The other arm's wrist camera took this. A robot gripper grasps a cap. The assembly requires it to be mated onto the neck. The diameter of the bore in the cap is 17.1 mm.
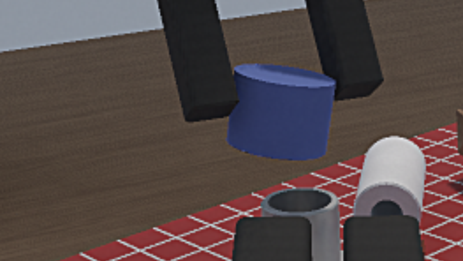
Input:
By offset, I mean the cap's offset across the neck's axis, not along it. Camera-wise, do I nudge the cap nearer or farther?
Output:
farther
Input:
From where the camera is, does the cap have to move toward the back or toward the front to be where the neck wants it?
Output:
back
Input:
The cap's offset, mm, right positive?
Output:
-4.3 mm
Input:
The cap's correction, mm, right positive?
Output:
4.3 mm
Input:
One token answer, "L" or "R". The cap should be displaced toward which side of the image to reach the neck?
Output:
R
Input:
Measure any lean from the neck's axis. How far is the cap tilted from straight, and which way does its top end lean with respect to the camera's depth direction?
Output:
4 degrees, top end away from the camera
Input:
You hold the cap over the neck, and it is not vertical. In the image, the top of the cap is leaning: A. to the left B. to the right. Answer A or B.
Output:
B
